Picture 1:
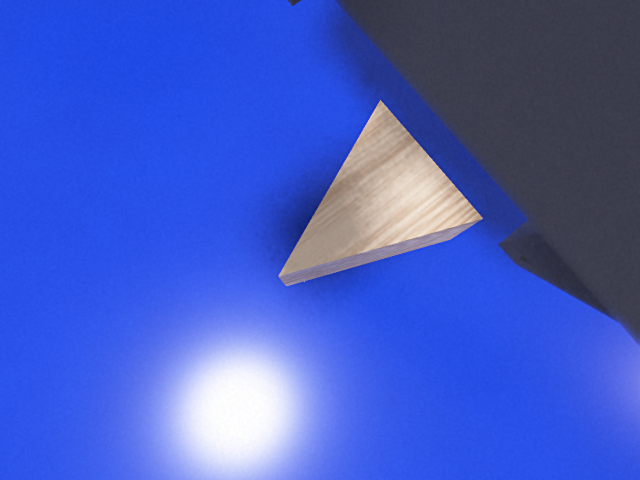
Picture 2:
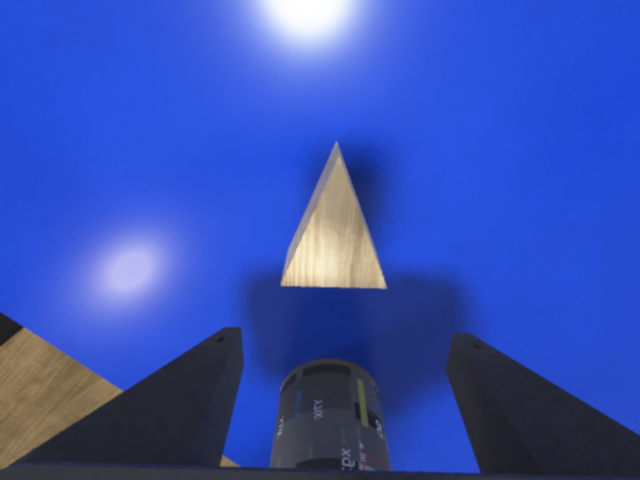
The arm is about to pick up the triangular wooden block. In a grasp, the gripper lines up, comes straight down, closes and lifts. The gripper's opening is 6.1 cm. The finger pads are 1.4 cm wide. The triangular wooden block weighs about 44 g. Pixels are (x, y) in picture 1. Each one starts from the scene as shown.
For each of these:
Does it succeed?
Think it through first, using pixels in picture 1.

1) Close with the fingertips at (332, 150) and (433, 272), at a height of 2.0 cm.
Way in: clear.
The fingers overlap it by 2.2 cm from their tips.
Width at the pads: 4.5 cm
Once gripped, the pads press on it about 25° from head-on.
Weight: about 44 g
Center of mass: (374, 210), 0.3 cm horizontally from the middle of where it's gripped
The pads can hold that.
Answer: Yes

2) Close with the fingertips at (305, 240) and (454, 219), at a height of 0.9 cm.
Way in: a finger hits the triangular wooden block at (295, 245).
Answer: No

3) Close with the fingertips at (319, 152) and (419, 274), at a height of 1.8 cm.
Way in: clear.
The fingers overlap it by 2.3 cm from their tips.
Width at the pads: 4.2 cm
Once gripped, the pads press on it about 20° from head-on.
Weight: about 44 g
Center of mass: (374, 210), 0.2 cm horizontally from the middle of where it's gripped
The pads can hold that.
Answer: Yes
